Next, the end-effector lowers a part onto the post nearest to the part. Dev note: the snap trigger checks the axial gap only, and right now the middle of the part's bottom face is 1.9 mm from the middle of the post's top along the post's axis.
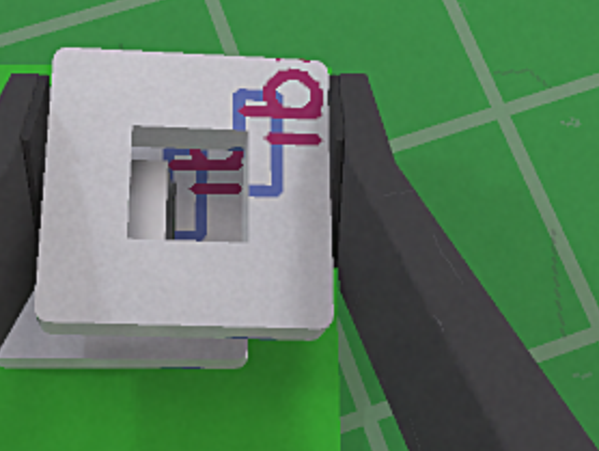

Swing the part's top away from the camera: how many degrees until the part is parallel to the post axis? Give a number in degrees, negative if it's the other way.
1

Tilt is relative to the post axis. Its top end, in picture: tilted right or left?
right

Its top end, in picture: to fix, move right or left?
left

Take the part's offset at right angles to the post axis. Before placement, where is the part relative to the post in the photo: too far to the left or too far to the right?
It's too far to the right.

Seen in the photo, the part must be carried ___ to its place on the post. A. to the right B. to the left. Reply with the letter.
B

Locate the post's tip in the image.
(114, 208)

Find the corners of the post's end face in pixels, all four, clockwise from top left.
(66, 159), (167, 160), (164, 258), (59, 257)

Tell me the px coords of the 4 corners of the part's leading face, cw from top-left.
(57, 70), (318, 84), (323, 341), (37, 334)

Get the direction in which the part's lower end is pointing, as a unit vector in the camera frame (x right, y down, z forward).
[-0.12, 0.36, 0.92]

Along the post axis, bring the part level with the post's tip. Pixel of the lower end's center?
(186, 206)
